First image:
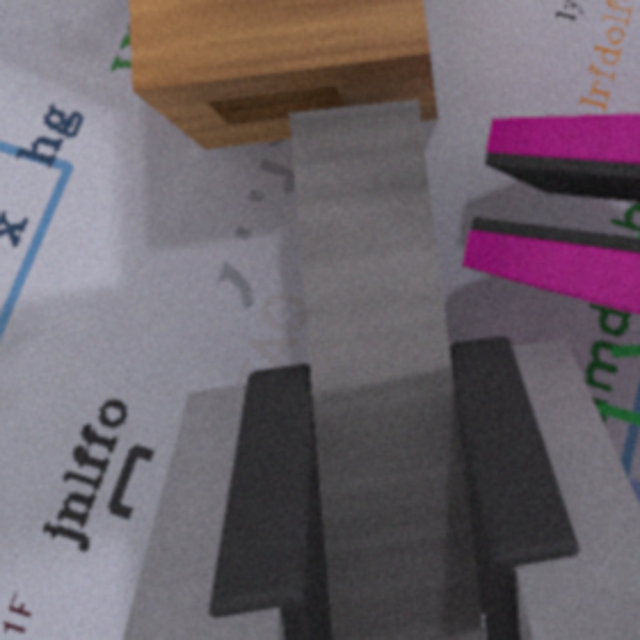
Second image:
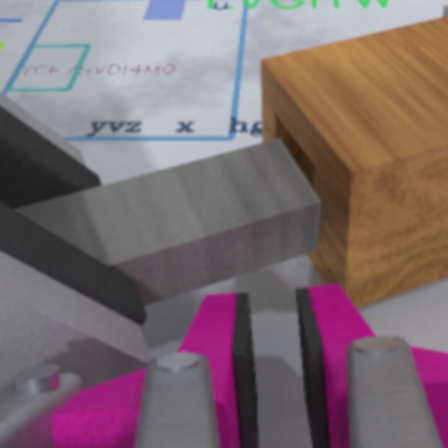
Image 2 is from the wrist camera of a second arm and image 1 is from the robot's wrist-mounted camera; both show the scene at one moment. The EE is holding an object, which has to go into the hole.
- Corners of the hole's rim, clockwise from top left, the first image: (205, 101), (335, 85), (347, 109), (228, 125)

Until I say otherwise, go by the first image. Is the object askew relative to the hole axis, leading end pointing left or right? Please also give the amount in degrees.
0 degrees

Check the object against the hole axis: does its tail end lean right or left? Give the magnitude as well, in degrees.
0 degrees
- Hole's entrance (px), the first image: (279, 106)

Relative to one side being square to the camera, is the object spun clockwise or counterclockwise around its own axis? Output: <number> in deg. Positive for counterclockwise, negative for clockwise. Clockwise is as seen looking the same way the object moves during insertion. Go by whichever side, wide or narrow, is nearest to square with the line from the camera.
1
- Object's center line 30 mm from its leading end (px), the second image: (131, 242)
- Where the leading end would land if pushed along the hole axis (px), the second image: (318, 187)
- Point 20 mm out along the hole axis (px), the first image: (290, 246)
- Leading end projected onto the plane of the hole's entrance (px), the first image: (353, 90)
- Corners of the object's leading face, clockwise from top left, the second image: (279, 137), (321, 201), (317, 250), (278, 185)

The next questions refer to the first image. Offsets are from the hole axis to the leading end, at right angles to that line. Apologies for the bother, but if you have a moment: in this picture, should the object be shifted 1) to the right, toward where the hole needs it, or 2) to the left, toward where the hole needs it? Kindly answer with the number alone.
2

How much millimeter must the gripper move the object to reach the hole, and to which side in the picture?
10.4 mm to the left
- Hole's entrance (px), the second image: (293, 163)
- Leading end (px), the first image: (356, 118)

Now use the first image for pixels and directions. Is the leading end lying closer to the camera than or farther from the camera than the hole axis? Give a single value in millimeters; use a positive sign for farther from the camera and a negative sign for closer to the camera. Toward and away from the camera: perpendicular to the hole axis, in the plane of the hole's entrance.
-4.1

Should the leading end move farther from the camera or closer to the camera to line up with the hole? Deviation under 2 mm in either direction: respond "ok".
Farther
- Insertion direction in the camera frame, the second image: [0.93, -0.24, 0.29]
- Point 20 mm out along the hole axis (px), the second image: (193, 191)

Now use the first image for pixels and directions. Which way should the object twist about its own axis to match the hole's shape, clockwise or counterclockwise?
Counterclockwise
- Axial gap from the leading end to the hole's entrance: 4.0 mm
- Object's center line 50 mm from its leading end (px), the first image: (396, 506)
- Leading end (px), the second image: (298, 193)

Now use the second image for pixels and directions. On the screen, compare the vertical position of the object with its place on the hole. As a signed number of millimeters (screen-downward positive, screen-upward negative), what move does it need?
-5.4 mm

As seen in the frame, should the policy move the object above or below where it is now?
Above
